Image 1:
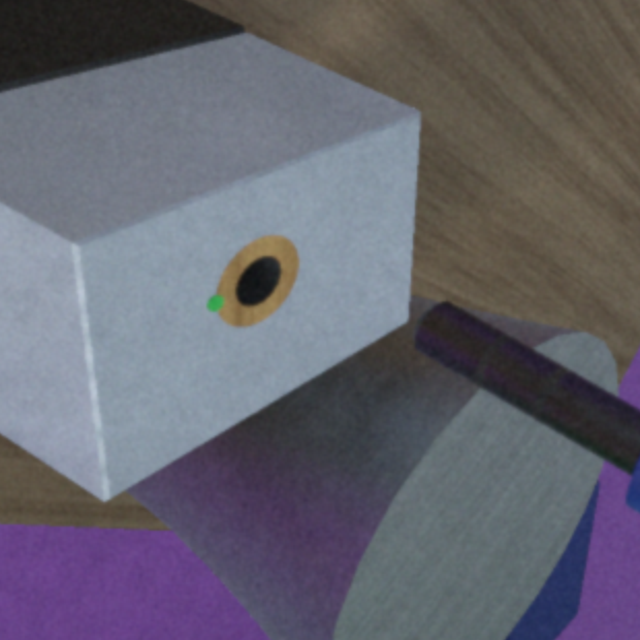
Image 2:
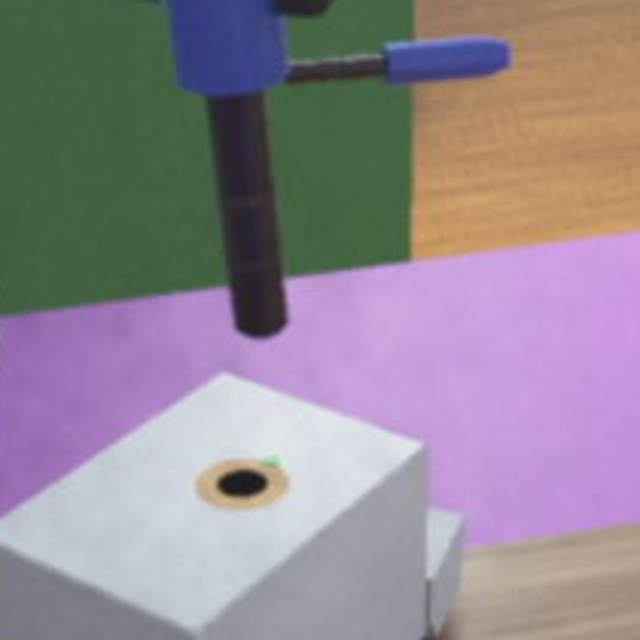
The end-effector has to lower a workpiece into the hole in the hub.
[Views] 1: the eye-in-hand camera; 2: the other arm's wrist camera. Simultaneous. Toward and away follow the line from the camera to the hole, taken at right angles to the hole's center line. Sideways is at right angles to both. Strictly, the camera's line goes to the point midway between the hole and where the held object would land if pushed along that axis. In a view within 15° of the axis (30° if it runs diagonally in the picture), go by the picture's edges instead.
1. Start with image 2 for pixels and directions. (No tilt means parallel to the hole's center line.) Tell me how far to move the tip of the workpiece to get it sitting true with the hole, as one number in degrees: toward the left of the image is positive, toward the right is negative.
4°
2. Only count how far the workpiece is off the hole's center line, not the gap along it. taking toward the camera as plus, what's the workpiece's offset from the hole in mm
+4.5 mm
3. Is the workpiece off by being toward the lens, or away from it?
Toward the lens, 4.5 mm.
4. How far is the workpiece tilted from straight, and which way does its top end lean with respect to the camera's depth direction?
2 degrees, top end away from the camera
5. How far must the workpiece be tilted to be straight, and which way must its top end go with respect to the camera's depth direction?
2 degrees, top end toward the camera
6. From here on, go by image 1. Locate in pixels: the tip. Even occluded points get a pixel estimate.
[427, 322]
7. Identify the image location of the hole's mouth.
[258, 281]
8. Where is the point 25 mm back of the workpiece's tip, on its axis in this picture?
[617, 432]
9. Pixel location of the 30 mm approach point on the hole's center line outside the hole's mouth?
[461, 391]
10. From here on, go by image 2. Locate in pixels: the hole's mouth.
[242, 483]
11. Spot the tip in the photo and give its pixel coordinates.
[262, 331]
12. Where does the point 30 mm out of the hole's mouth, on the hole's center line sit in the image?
[230, 265]
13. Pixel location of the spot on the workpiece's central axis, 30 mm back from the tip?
[232, 75]
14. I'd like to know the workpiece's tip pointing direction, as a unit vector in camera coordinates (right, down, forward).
[0.06, 0.84, 0.54]
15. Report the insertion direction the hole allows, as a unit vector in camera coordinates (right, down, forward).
[0.00, 0.83, 0.56]
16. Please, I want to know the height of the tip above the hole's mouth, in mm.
23.7 mm
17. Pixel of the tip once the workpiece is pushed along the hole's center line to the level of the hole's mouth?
[269, 502]
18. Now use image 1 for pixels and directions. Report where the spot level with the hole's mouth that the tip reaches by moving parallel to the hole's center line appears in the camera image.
[267, 238]
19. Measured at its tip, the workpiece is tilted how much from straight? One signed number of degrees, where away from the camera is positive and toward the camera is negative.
-3°
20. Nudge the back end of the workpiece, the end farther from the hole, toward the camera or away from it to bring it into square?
Toward the camera
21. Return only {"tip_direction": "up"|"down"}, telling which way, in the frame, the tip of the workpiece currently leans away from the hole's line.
{"tip_direction": "up"}
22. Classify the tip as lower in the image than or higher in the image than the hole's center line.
Higher
